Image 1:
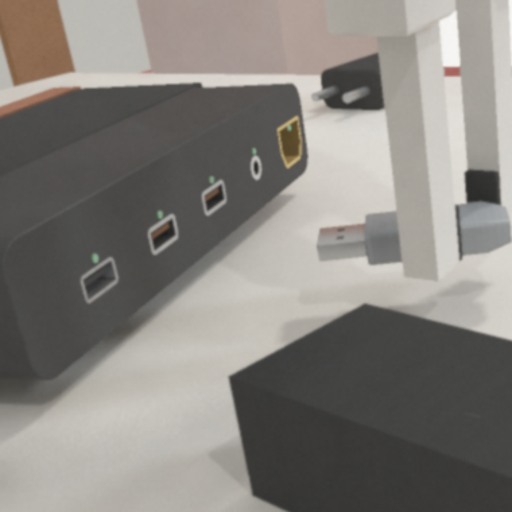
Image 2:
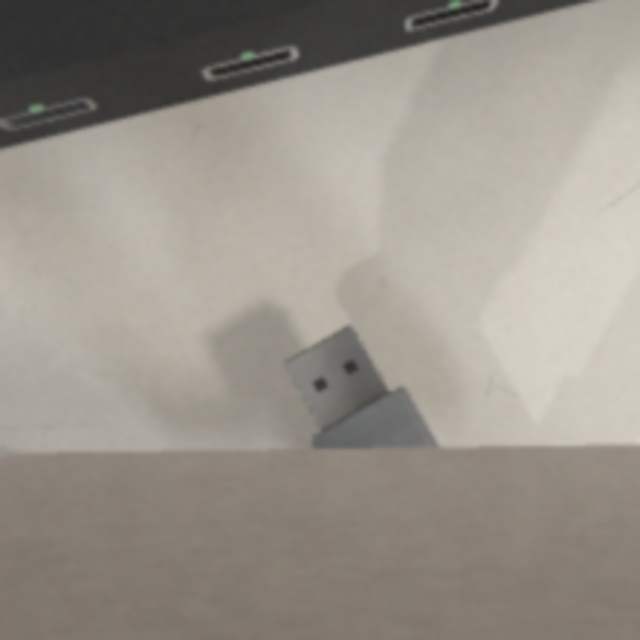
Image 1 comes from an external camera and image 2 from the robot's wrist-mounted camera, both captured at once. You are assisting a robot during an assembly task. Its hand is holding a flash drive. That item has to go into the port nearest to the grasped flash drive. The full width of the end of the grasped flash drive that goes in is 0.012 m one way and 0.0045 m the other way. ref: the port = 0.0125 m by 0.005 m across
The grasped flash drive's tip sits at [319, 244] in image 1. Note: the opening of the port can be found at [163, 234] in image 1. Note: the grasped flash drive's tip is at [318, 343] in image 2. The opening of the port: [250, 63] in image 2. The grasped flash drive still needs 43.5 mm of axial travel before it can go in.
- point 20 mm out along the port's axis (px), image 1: [233, 233]
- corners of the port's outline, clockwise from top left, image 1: [149, 233], [172, 217], [176, 235], [154, 251]
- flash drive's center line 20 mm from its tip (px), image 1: [398, 236]
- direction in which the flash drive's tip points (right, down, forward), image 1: [-0.99, 0.10, 0.03]
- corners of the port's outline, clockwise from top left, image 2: [208, 69], [289, 48], [292, 57], [213, 77]
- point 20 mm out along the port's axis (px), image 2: [284, 191]
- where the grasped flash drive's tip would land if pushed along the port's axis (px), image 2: [246, 69]
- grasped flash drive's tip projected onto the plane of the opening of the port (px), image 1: [163, 244]
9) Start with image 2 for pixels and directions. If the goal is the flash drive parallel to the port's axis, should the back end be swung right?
no
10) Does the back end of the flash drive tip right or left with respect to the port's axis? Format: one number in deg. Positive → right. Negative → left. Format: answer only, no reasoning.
+15
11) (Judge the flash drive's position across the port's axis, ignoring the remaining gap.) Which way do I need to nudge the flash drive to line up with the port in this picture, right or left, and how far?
Right, 0.9 mm
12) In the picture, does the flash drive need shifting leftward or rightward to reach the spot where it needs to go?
It needs shifting rightward.
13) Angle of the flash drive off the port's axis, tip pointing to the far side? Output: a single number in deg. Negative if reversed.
+2
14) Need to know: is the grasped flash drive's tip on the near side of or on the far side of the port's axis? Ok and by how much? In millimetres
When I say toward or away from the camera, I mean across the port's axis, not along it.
2.7 mm to the far side
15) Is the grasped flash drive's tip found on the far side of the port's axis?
yes
